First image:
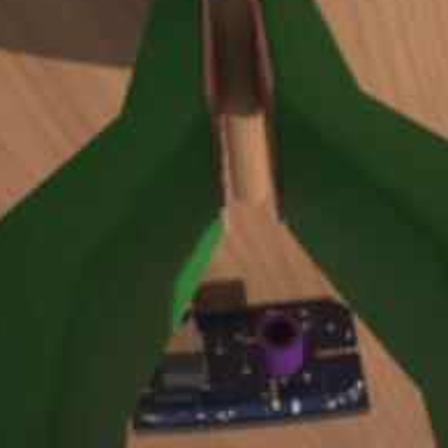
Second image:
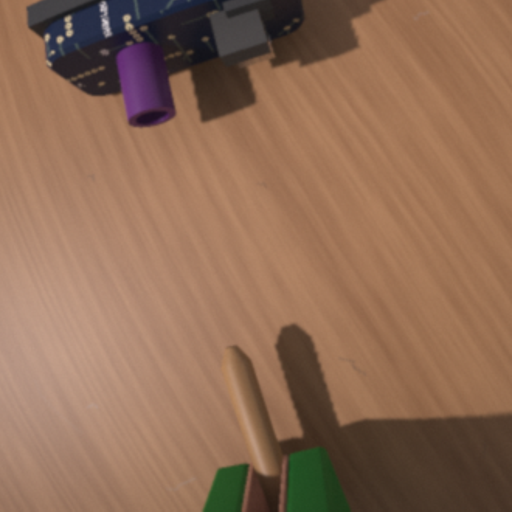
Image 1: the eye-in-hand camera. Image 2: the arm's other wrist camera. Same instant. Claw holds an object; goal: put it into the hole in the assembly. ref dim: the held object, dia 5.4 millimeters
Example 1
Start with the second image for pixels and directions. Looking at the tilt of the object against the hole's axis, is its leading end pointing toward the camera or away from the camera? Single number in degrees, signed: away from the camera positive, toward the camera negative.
0
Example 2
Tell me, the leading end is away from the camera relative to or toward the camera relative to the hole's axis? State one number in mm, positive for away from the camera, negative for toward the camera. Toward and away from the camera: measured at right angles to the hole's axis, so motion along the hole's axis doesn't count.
2.4
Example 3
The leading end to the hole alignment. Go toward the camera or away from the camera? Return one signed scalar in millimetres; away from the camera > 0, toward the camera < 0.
-2.4
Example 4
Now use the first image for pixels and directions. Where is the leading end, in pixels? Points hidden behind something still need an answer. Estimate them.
[251, 201]
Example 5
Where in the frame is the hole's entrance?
[278, 331]
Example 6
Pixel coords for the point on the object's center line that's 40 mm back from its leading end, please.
[231, 9]
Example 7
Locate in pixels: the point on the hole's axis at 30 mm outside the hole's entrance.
[272, 255]
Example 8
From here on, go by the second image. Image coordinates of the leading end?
[231, 346]
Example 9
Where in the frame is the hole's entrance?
[152, 117]
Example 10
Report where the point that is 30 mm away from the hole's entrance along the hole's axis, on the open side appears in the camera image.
[192, 285]
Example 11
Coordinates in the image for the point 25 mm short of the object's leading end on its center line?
[274, 478]
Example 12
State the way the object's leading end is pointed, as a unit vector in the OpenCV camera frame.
[-0.29, -0.93, 0.24]
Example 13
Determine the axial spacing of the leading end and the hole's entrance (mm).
41.7 mm
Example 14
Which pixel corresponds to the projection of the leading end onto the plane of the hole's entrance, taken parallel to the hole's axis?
[171, 118]
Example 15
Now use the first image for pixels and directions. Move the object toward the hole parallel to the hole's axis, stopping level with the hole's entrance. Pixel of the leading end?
[264, 318]
